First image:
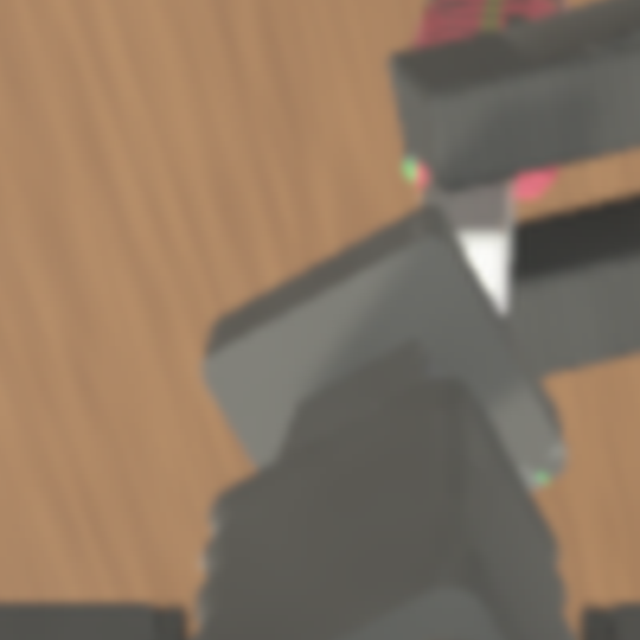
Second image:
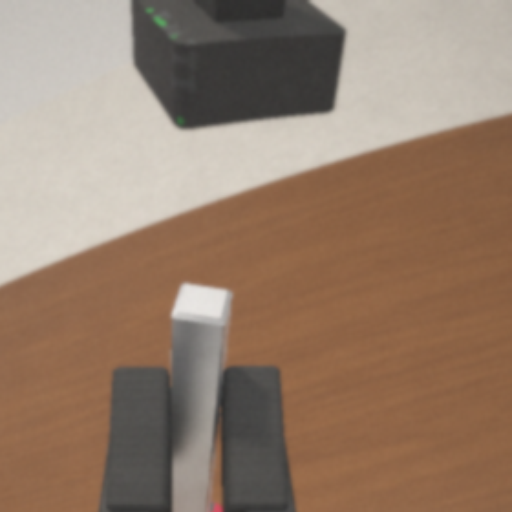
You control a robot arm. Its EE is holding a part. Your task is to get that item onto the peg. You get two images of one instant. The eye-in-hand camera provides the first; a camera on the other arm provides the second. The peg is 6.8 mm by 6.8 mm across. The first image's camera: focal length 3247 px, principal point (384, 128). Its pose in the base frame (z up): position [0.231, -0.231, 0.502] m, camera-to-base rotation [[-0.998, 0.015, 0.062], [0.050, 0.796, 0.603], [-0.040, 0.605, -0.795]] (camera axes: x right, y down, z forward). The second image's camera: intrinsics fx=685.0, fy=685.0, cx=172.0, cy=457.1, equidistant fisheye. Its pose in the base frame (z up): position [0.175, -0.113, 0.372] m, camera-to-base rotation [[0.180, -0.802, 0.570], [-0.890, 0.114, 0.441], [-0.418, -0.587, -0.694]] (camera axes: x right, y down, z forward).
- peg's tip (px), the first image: (458, 282)
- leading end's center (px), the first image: (384, 374)
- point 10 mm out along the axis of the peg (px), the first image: (452, 317)
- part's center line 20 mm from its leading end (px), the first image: (384, 470)
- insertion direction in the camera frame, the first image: [0.06, -0.20, 0.98]
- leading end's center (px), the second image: (229, 84)
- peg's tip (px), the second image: (202, 300)
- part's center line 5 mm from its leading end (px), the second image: (231, 43)
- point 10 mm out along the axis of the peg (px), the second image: (206, 237)
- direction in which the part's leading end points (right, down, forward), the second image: [0.00, 0.53, 0.85]
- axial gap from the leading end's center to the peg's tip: 28 mm
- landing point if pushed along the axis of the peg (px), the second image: (216, 284)
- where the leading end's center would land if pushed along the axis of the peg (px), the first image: (408, 266)
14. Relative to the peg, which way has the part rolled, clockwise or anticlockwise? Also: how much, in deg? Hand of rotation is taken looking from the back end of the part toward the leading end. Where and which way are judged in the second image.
29° anticlockwise
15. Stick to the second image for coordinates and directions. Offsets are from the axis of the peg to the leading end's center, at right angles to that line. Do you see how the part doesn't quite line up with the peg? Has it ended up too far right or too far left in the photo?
It's ended up too far right.
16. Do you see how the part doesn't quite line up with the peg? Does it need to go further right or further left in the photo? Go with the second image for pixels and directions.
It needs to go further left.
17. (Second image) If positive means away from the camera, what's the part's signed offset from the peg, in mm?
+3 mm
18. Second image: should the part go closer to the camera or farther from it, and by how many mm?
closer to the camera, 3 mm
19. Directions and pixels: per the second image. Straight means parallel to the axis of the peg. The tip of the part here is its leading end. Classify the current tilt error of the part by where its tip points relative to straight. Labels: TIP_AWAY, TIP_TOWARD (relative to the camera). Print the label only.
TIP_AWAY
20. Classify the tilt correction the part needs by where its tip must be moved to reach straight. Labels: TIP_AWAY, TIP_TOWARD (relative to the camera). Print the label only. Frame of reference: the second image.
TIP_TOWARD
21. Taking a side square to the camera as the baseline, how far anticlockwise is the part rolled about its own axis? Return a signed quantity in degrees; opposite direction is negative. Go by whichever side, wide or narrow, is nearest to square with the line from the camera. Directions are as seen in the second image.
22
